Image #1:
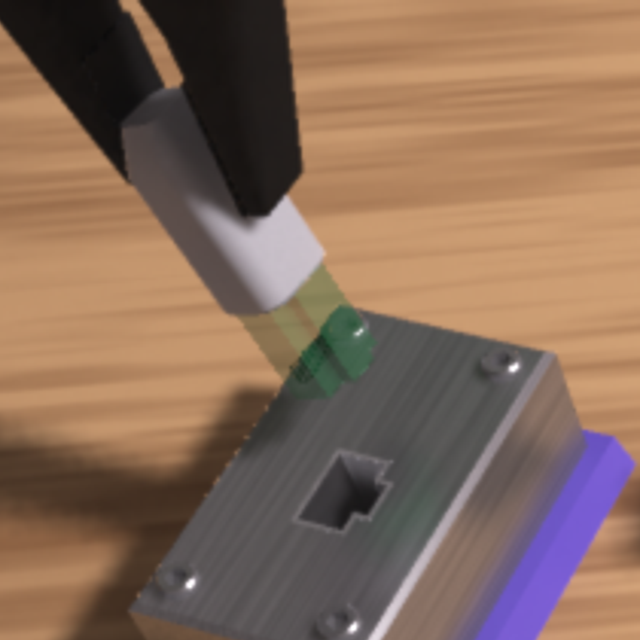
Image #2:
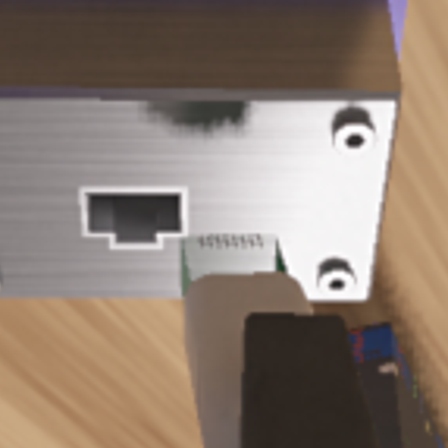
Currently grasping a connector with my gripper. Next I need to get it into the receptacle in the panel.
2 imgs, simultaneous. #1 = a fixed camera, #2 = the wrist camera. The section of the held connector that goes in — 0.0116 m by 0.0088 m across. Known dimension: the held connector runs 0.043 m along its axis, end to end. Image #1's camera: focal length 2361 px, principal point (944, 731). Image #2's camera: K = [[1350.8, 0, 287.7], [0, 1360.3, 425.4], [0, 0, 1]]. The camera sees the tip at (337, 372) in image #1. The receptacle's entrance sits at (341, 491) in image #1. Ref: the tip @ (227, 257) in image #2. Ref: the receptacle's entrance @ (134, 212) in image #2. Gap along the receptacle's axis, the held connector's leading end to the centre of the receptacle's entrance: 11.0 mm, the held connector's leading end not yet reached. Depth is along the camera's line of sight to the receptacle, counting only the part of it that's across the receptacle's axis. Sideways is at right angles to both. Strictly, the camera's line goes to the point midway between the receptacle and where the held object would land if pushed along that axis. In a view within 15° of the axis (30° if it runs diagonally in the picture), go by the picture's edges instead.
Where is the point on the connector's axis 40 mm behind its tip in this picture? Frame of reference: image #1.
(166, 126)
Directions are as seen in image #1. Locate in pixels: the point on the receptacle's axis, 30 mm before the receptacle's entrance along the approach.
(268, 340)
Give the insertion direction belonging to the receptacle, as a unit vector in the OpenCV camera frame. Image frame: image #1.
[0.10, 0.56, 0.82]
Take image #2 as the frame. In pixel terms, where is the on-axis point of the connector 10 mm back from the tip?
(238, 296)
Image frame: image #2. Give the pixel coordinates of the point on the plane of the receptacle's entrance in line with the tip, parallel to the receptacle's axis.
(225, 194)
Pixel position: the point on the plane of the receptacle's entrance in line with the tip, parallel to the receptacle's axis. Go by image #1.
(361, 425)
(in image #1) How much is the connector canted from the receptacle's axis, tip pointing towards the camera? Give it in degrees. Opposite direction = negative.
18
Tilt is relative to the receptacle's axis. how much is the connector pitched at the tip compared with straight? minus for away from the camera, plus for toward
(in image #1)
+18°
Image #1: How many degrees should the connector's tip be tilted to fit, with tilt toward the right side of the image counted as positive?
-9°
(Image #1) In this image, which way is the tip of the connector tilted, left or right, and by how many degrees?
Right, 9 degrees
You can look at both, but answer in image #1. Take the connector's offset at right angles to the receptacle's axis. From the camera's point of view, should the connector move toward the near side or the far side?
Toward the near side.
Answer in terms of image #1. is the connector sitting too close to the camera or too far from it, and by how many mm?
too far from the camera, 10.2 mm
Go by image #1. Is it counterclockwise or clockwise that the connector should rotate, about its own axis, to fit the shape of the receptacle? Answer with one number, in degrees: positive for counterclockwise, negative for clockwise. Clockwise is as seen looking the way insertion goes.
2
